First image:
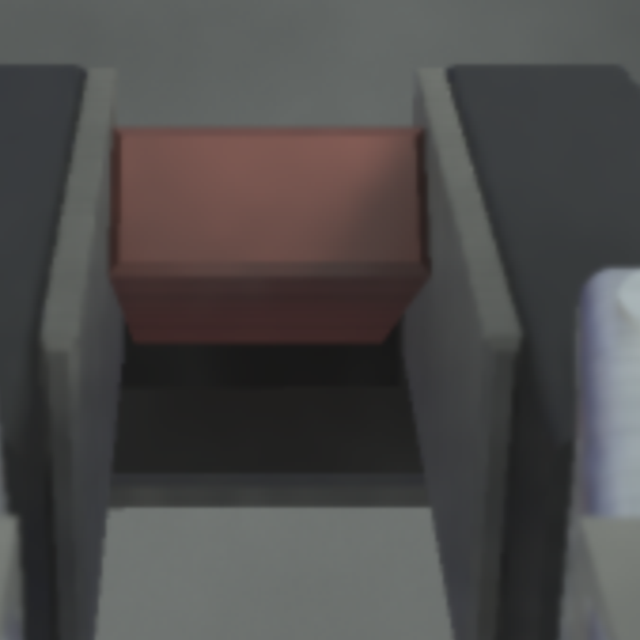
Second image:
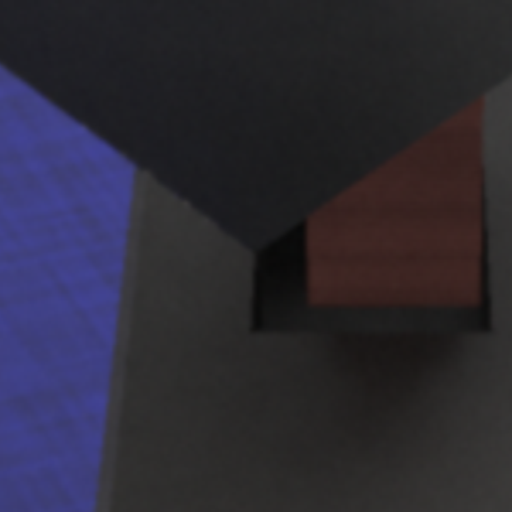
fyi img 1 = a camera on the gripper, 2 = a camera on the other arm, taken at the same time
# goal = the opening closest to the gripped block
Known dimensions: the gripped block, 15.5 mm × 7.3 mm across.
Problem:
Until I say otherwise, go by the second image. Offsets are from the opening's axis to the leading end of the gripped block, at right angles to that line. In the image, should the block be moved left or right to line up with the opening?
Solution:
Left

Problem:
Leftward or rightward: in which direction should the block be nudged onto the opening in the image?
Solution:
Leftward

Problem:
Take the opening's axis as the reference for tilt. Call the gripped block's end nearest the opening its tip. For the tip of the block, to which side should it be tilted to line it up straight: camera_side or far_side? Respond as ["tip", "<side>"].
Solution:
["tip", "camera_side"]

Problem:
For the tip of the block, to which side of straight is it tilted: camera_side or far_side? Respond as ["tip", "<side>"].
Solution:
["tip", "far_side"]
